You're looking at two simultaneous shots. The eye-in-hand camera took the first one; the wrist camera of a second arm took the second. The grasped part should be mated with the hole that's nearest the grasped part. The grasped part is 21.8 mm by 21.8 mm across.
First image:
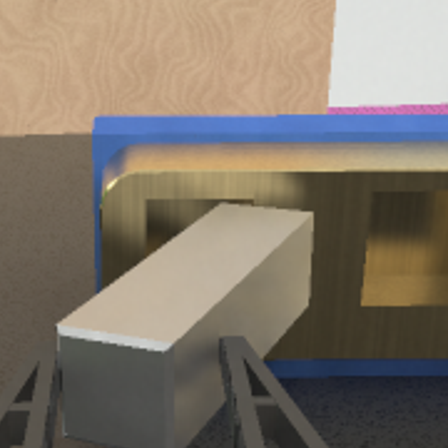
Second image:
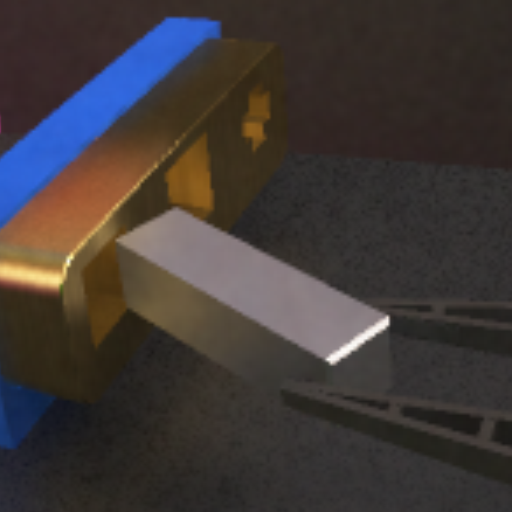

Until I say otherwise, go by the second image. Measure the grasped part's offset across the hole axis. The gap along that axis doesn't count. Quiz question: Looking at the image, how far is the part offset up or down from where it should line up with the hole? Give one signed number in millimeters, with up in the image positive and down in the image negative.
+10.1 mm
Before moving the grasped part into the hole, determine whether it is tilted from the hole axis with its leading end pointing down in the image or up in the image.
Up
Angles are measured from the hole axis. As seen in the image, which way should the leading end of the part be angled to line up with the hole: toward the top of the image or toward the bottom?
bottom
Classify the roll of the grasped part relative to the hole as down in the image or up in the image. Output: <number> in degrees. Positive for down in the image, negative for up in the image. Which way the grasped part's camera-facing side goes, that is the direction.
1.2
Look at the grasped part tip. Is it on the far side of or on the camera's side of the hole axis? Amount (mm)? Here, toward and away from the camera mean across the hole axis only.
Far side, 11.8 mm
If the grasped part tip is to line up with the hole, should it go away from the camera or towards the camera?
Towards
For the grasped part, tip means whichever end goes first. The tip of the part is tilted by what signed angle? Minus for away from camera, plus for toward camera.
-20.7°
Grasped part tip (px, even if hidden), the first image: (267, 252)
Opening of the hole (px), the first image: (198, 251)
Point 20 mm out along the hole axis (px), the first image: (203, 281)
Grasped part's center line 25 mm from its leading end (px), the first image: (229, 287)
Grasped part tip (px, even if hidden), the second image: (148, 255)
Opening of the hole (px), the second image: (109, 285)
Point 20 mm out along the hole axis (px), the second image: (175, 297)
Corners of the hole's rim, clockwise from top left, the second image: (124, 223), (135, 298), (94, 349), (80, 271)
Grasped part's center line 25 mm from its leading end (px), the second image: (206, 288)
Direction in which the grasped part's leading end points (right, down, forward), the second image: [-0.75, -0.34, 0.57]
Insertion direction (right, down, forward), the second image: [-0.96, -0.14, 0.24]
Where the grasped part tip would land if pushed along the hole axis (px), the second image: (134, 253)
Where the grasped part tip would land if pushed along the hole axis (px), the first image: (264, 246)
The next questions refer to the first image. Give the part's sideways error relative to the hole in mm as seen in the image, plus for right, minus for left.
+15.2 mm
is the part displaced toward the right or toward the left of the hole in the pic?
toward the right
